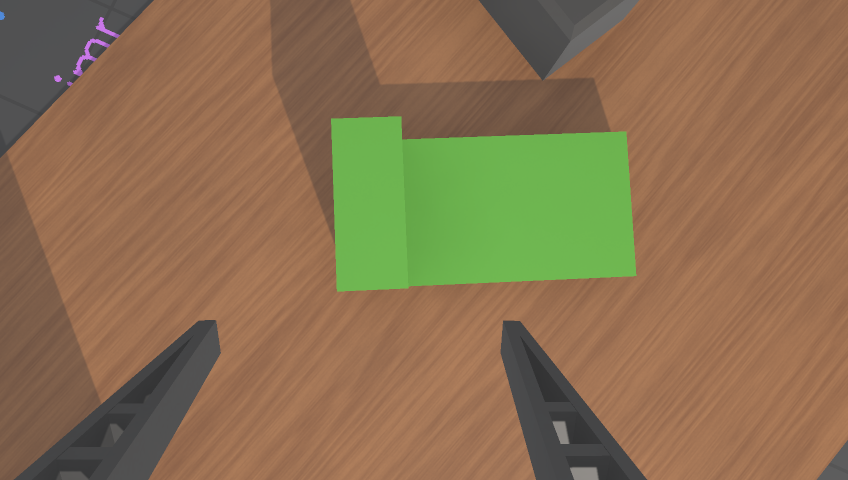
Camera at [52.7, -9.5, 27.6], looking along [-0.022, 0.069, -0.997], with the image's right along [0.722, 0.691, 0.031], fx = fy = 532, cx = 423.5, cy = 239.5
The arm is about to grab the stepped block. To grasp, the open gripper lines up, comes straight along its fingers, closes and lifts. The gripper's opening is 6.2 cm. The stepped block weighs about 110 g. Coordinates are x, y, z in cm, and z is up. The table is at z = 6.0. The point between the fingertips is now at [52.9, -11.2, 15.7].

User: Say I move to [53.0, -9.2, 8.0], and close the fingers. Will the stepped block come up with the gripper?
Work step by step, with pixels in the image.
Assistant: Open fingertips: [333, 273] and [502, 274]
Their height above the table: 2.0 cm
Way in: clear.
The fingers overlap it by 2.2 cm from their tips.
Width at the pads: 2.3 cm
Once gripped, the pads press on it head-on.
Weight: about 110 g
Center of mass: [452, 210]
The pads can hold that.
Answer: Yes

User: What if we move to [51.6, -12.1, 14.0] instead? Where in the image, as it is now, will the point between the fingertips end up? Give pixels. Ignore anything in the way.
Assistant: [303, 320]

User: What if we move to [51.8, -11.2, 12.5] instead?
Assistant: [341, 294]
